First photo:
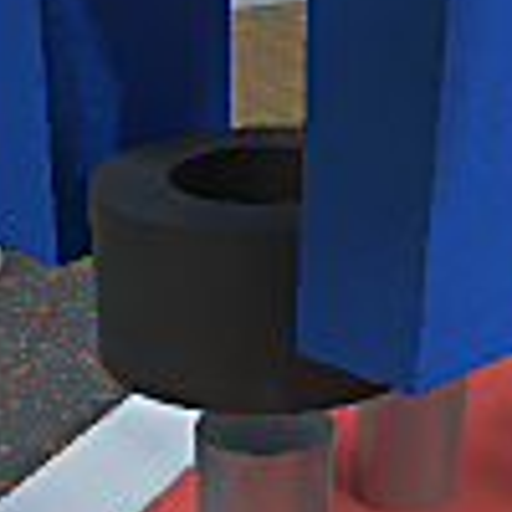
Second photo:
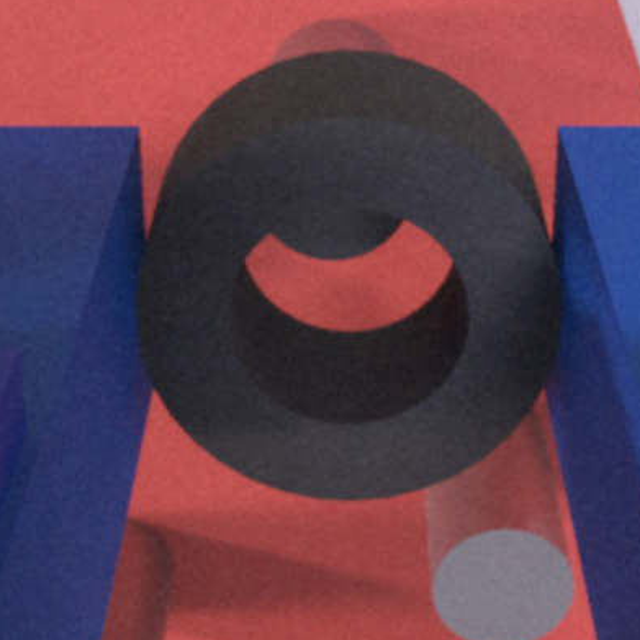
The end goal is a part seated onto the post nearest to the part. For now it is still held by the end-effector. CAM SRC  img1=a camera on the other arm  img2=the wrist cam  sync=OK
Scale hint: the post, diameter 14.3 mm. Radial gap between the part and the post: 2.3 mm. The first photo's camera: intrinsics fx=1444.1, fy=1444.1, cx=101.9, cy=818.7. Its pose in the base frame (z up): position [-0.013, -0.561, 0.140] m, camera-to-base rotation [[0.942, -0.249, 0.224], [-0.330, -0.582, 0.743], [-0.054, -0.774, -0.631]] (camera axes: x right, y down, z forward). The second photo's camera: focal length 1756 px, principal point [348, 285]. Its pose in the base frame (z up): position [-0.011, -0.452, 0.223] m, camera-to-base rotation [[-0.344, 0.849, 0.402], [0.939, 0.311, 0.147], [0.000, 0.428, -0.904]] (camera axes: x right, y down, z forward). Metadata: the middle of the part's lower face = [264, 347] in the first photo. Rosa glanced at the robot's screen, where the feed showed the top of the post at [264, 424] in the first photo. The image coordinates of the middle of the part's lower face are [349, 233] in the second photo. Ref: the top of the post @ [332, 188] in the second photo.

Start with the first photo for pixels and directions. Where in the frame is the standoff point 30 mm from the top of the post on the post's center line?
[270, 105]
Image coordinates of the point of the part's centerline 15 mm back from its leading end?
[267, 189]
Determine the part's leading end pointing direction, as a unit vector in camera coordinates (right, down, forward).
[0.05, 0.77, 0.63]
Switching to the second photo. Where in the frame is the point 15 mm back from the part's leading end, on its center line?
[348, 310]
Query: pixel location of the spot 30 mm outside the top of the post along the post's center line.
[329, 341]
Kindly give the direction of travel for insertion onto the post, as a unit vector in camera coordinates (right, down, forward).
[0.00, -0.43, 0.90]
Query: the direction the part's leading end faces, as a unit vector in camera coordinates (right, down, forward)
[0.00, -0.43, 0.90]
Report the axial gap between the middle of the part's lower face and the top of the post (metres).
0.0073 m
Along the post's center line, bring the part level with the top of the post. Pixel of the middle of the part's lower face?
[348, 201]
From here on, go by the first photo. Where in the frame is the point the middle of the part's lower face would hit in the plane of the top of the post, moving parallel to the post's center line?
[263, 416]
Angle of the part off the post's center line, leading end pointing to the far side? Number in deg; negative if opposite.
0
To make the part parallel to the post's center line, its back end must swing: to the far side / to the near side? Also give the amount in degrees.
0 deg
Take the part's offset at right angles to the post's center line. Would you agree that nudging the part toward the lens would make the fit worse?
No
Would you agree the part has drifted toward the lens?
No
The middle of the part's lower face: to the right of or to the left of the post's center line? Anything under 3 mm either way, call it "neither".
neither
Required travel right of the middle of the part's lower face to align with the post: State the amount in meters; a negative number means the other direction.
0.0002
